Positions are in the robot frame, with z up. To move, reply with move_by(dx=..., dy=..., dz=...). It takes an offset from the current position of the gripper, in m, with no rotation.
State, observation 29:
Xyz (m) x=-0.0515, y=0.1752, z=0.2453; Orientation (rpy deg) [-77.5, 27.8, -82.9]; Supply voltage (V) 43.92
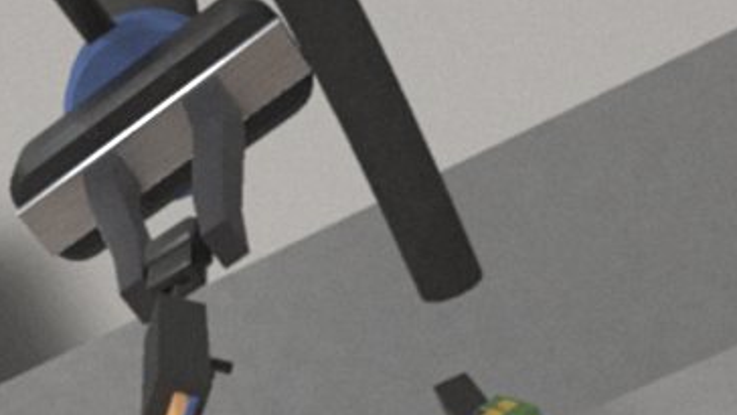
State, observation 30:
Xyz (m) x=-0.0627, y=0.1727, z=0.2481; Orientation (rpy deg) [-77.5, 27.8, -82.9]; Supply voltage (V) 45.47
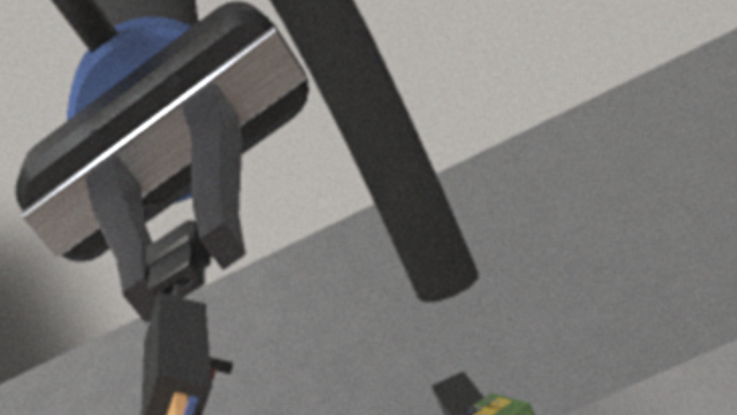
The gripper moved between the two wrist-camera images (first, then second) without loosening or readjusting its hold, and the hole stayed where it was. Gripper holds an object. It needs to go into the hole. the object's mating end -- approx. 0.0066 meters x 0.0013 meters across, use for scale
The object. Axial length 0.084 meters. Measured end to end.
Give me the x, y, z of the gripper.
x=-0.0627, y=0.1727, z=0.2481

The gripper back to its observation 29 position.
move_by(dx=0.0112, dy=0.0025, dz=-0.0028)
